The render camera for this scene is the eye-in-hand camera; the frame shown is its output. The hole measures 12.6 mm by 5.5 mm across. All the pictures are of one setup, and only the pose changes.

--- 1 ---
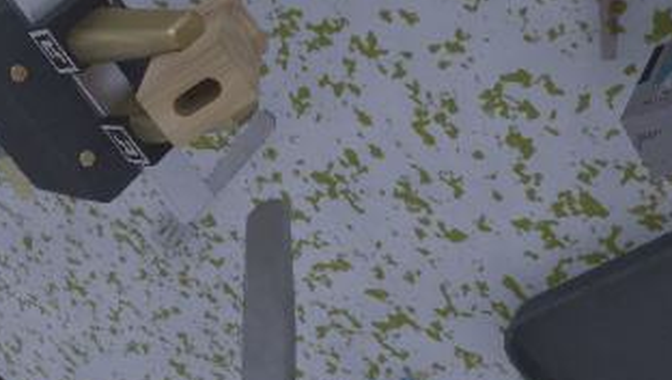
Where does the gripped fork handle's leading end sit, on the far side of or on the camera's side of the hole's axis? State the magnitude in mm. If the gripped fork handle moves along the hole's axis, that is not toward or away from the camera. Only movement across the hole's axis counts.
far side, 23.2 mm

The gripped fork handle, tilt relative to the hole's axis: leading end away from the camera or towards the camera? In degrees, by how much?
towards, 2°

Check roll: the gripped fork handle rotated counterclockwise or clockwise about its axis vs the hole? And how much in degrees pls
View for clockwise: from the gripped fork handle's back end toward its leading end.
clockwise, 9°

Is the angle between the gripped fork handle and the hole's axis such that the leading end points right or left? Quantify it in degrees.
left, 1°

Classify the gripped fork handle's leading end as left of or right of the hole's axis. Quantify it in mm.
right, 18.8 mm
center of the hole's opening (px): (197, 97)
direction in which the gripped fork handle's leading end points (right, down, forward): [0.02, -0.42, 0.91]
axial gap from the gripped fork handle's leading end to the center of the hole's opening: 4.5 mm

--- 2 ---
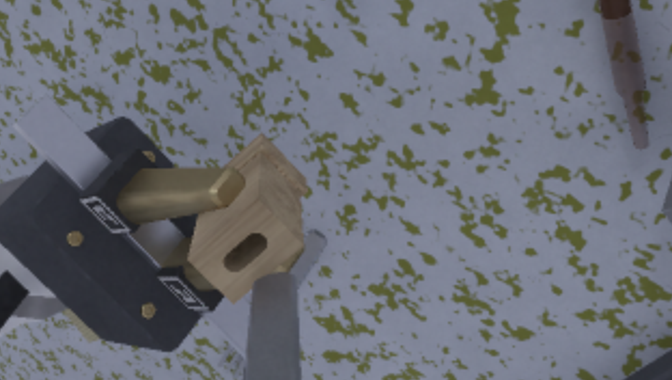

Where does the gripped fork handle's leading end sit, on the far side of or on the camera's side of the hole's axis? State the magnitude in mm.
far side, 6.0 mm

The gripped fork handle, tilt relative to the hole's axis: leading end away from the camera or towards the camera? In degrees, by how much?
away, 5°

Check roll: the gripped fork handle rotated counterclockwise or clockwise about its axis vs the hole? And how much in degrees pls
clockwise, 31°

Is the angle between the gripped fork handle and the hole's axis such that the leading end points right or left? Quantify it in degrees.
right, 1°

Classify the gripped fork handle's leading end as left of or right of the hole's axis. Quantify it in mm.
right, 7.4 mm
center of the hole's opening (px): (245, 252)
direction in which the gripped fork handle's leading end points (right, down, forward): [0.04, -0.19, 0.98]
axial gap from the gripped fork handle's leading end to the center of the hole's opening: 0.3 mm

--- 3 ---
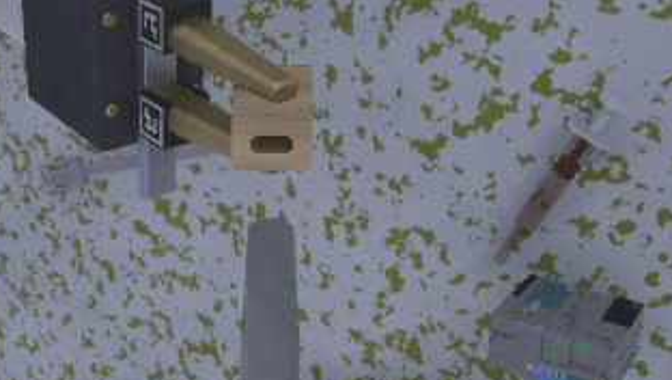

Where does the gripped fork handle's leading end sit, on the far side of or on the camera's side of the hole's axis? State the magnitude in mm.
0.0 mm

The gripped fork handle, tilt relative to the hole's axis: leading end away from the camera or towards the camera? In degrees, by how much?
0°

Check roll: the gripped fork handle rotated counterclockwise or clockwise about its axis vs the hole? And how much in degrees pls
0°

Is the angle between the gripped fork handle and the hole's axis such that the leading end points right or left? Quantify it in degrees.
0°

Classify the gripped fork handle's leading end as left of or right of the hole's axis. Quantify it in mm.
0.0 mm
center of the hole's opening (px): (271, 144)
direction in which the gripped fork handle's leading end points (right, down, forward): [0.03, -0.37, 0.93]
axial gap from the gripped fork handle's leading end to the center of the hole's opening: 48.2 mm

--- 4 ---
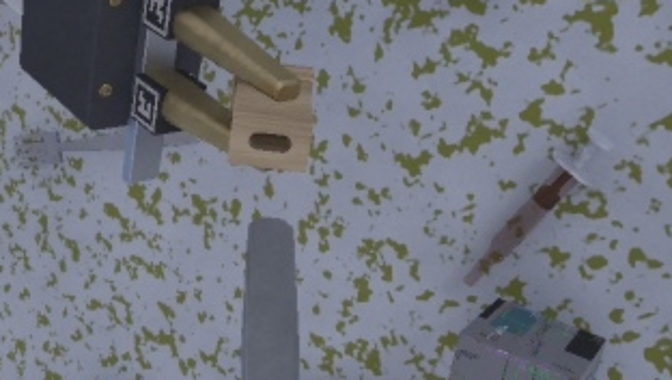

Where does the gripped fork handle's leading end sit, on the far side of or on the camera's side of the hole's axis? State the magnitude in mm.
far side, 0.7 mm

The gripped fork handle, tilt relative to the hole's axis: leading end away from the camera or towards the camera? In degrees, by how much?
0°

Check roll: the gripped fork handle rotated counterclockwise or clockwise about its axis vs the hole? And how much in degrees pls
0°

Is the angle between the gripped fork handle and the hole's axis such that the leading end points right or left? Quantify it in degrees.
0°

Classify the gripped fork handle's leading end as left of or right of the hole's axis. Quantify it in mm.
right, 0.5 mm
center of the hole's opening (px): (270, 142)
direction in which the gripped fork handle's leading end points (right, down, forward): [0.03, -0.37, 0.93]
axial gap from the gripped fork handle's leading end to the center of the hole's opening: 48.0 mm

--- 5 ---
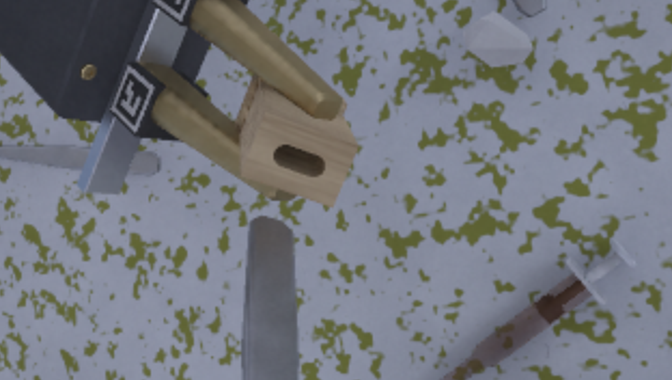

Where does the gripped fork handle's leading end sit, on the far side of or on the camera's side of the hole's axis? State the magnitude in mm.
far side, 13.7 mm

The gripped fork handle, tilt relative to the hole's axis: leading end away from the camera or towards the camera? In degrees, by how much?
towards, 6°

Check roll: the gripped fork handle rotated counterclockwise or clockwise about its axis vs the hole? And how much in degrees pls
counterclockwise, 3°

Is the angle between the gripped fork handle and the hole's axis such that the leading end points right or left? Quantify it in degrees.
right, 3°

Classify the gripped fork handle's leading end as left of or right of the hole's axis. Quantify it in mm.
left, 8.9 mm
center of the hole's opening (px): (299, 161)
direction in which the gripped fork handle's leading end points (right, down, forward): [0.03, -0.37, 0.93]
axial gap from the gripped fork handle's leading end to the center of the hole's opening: 0.3 mm

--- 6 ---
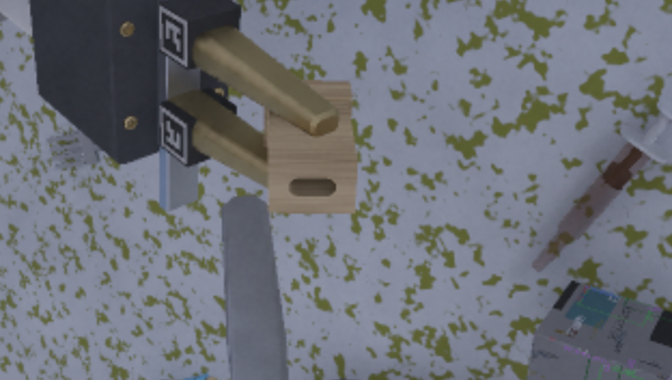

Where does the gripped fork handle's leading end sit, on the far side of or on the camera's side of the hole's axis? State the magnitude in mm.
camera's side, 10.9 mm

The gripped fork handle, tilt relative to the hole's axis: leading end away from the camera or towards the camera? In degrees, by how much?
away, 1°

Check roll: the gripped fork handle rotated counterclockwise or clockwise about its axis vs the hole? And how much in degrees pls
counterclockwise, 5°

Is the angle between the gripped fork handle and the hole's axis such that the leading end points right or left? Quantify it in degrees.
left, 5°

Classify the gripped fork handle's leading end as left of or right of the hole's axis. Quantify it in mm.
left, 17.0 mm
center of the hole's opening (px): (312, 187)
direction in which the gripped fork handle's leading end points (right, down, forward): [-0.05, -0.44, 0.90]
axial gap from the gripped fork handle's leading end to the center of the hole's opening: 23.7 mm

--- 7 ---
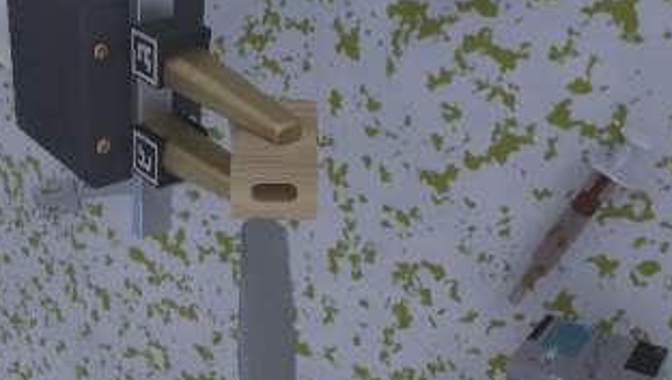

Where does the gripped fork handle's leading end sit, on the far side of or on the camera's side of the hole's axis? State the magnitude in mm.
camera's side, 4.9 mm

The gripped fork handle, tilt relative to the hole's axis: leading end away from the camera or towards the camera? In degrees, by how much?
0°

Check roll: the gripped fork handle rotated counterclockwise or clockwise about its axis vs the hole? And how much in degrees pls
clockwise, 9°

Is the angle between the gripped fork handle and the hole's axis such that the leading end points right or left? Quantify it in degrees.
left, 1°

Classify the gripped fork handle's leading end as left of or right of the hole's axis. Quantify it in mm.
left, 2.4 mm
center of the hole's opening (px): (274, 192)
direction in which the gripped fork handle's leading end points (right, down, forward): [0.01, -0.37, 0.93]
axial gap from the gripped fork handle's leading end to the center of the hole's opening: 26.4 mm

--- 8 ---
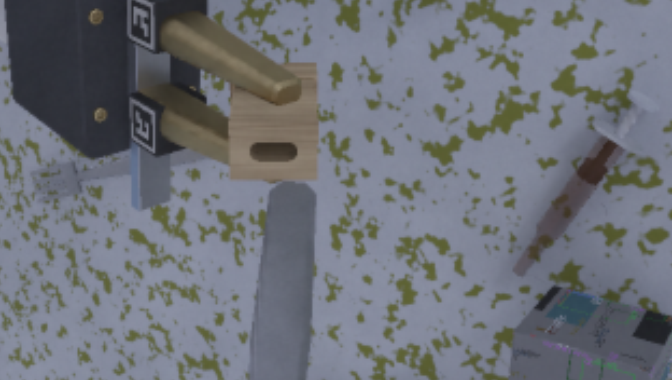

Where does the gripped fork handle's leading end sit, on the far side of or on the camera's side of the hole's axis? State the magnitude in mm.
camera's side, 2.4 mm

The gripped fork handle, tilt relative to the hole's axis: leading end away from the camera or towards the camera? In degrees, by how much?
towards, 7°

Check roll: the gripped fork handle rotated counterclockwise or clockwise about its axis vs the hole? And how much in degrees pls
clockwise, 1°

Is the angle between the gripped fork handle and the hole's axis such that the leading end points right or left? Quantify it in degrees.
right, 4°

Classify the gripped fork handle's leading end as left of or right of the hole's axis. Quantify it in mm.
right, 4.7 mm
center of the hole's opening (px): (273, 151)
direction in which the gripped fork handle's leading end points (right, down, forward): [0.09, -0.48, 0.87]
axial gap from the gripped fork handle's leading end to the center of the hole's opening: 26.4 mm
